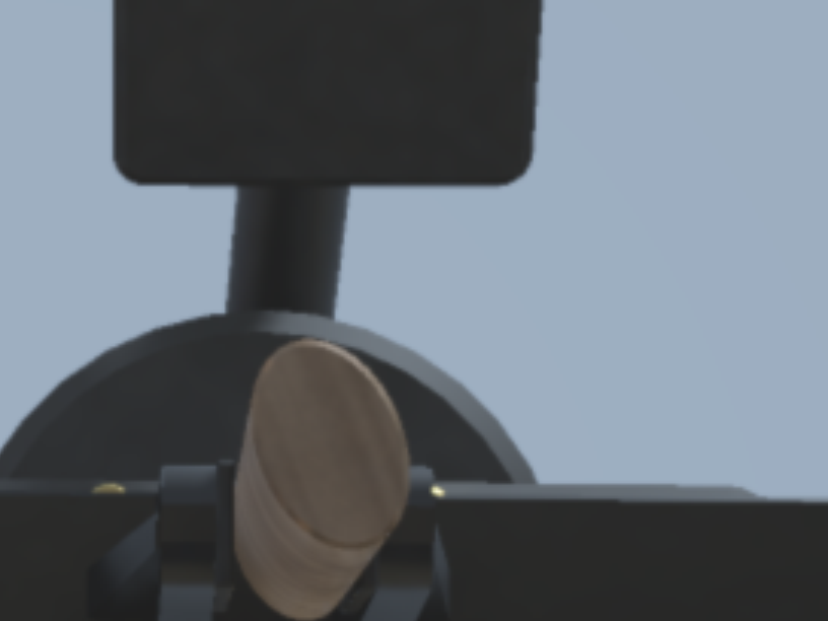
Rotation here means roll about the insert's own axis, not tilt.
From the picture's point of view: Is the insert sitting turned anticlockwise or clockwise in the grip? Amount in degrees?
22° anticlockwise
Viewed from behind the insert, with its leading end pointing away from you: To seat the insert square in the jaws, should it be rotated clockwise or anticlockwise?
anticlockwise
